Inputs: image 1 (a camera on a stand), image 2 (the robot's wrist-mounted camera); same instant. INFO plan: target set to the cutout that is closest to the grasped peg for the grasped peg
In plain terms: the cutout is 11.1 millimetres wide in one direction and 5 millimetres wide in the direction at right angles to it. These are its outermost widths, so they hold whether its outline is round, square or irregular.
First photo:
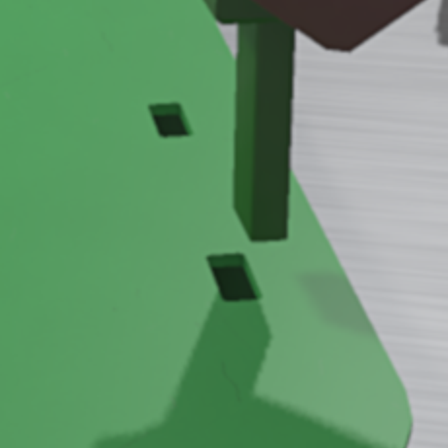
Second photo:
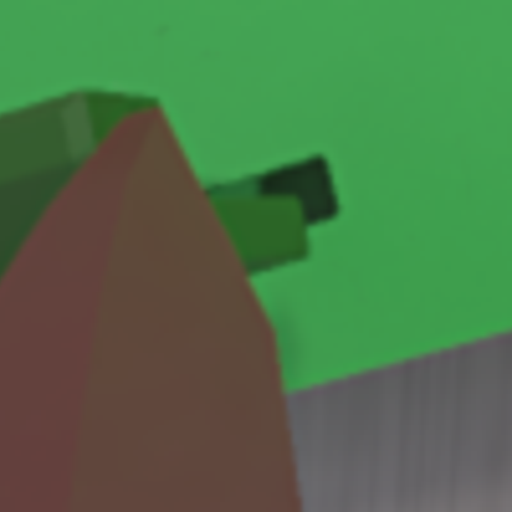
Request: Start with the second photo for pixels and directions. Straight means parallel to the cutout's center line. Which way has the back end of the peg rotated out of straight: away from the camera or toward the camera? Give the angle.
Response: Toward the camera, 4°
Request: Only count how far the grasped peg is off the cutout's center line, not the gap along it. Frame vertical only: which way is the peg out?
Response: Toward the bottom
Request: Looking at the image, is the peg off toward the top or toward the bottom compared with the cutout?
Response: It's off toward the bottom of the image.
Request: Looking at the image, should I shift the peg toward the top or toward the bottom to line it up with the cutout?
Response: Shift it toward the top of the image.
